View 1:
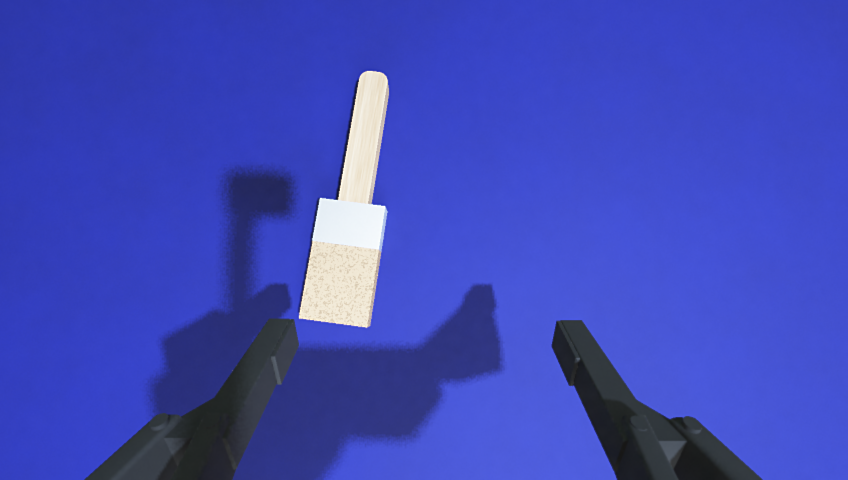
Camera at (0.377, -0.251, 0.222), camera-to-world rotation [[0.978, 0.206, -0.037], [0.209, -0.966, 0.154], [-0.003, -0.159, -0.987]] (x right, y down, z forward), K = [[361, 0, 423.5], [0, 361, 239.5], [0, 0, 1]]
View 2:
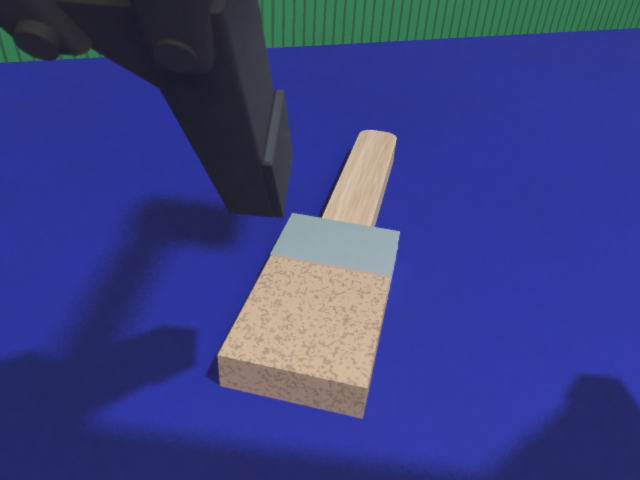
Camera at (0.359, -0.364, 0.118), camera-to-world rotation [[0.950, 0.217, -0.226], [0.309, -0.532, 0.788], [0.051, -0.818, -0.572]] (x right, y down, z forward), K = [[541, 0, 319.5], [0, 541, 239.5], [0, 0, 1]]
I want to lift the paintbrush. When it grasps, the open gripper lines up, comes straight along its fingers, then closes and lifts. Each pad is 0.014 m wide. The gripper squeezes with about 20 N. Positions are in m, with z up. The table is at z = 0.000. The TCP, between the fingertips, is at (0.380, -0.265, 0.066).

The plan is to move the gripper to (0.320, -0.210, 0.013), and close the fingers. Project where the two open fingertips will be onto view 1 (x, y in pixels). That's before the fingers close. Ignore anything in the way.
(255, 209) and (436, 209)

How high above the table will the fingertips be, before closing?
0.013 m

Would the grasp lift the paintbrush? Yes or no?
Yes

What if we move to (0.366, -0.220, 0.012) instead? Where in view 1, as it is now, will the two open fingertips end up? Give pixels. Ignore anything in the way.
(325, 242) and (508, 242)

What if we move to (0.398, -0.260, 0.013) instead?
(363, 321) and (553, 321)

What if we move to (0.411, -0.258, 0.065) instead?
(373, 331) and (629, 332)

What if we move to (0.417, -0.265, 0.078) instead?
(378, 355) and (659, 356)

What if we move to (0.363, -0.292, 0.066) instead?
(240, 389) and (502, 391)

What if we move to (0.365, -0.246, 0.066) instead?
(275, 279) and (525, 280)
